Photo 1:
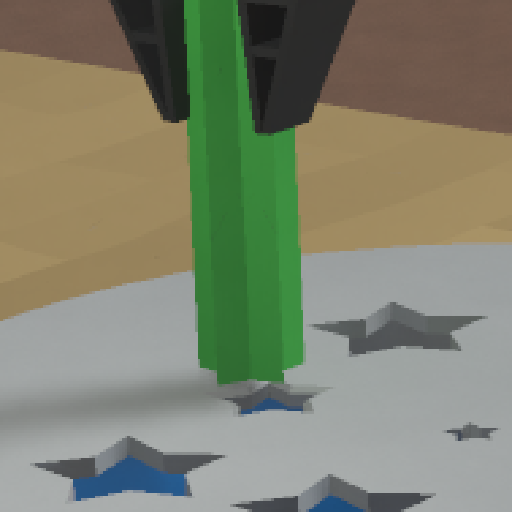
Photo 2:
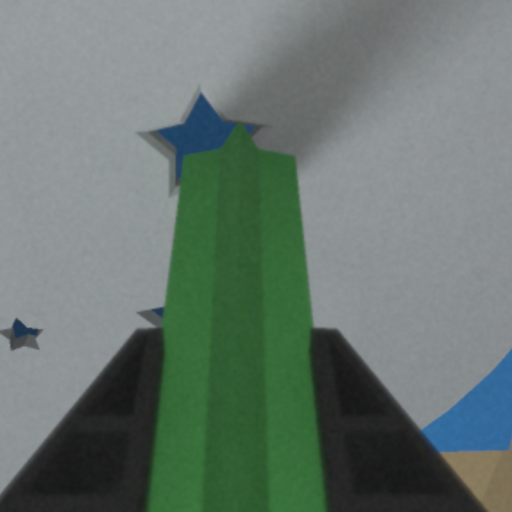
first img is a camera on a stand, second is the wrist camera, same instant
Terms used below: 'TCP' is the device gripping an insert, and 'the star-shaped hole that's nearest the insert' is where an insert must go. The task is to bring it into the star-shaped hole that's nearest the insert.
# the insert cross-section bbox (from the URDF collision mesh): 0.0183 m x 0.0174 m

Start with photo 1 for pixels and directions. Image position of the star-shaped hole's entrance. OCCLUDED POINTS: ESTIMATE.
(270, 396)
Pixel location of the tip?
(251, 370)
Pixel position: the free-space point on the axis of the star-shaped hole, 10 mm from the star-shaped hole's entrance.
(268, 340)
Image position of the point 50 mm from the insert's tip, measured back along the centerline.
(238, 85)
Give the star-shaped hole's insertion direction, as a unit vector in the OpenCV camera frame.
[0.05, 0.98, 0.19]
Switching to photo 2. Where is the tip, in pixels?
(239, 170)
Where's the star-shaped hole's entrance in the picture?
(205, 148)
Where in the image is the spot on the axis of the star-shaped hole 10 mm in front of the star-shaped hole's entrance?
(202, 181)
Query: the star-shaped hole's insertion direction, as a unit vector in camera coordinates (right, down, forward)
[0.01, -0.54, 0.84]
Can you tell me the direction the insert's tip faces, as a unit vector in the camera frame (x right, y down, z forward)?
[0.01, -0.54, 0.84]
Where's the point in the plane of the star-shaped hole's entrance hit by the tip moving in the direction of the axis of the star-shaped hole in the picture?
(239, 161)
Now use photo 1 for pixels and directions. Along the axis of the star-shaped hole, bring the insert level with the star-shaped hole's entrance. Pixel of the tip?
(252, 387)
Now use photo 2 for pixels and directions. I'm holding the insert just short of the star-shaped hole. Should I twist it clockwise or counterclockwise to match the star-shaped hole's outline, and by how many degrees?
Counterclockwise, 3 degrees.
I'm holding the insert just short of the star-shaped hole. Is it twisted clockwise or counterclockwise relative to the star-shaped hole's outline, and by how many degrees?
Clockwise, 3 degrees.
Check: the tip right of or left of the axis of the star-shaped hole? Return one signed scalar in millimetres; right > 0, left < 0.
6
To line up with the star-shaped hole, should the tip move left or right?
left
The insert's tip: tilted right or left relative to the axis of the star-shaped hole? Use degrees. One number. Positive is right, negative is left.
0
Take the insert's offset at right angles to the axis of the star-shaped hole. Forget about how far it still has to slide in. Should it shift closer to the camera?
Yes
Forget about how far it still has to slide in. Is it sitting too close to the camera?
No
